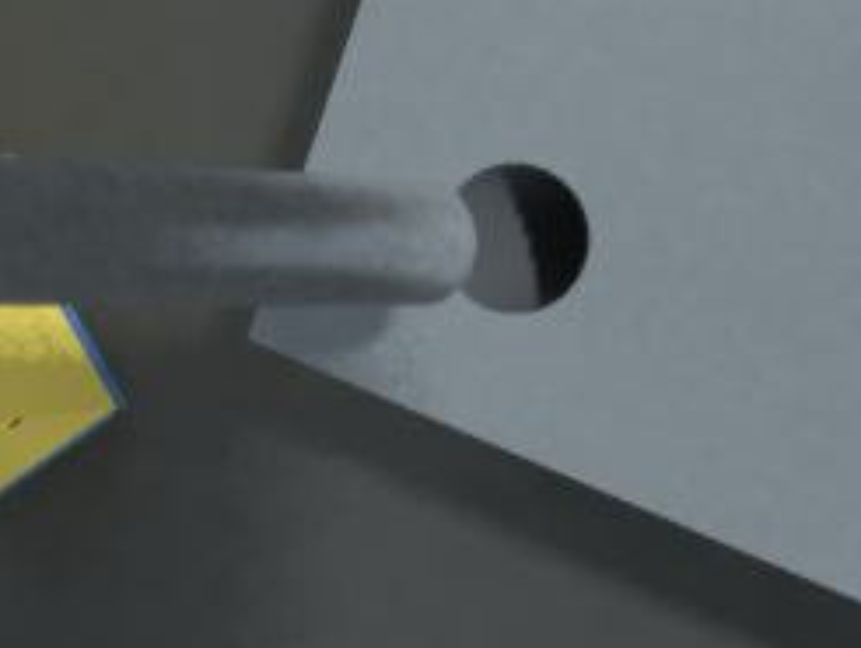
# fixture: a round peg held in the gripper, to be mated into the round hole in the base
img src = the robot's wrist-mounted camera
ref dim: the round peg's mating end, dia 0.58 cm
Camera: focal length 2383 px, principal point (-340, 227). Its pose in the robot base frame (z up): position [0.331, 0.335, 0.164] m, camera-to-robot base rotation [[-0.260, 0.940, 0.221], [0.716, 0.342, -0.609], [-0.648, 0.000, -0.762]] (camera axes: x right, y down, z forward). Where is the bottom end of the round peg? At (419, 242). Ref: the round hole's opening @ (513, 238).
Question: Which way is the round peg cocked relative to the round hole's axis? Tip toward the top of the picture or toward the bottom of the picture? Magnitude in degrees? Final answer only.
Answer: 1.4° down

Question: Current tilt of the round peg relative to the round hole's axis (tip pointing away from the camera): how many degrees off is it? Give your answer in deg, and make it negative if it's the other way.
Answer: -11.6

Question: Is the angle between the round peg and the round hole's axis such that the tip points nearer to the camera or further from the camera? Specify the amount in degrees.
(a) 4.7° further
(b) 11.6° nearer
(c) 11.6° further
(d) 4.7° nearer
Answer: b

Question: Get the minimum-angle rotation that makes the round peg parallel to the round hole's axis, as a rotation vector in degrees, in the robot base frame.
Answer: [-11, -3, 0]

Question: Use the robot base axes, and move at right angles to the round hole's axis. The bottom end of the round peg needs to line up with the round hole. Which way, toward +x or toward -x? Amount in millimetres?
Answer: 1 mm +x

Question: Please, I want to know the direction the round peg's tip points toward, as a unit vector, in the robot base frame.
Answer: [-0.05, 0.20, -0.98]

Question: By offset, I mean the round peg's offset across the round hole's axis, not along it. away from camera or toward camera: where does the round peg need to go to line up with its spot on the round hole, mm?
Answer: away from camera, 3 mm

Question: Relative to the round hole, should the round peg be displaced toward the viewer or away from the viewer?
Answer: Away from the viewer
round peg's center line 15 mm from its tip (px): (204, 236)
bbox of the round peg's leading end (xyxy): [365, 179, 475, 306]
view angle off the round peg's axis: 34.3°
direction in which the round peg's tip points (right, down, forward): [0.79, 0.02, 0.62]
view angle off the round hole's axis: 20.7°
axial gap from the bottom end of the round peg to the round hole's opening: 19 mm
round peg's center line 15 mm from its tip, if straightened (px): (268, 244)
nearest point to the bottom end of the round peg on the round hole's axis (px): (354, 240)
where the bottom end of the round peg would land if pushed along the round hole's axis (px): (572, 240)
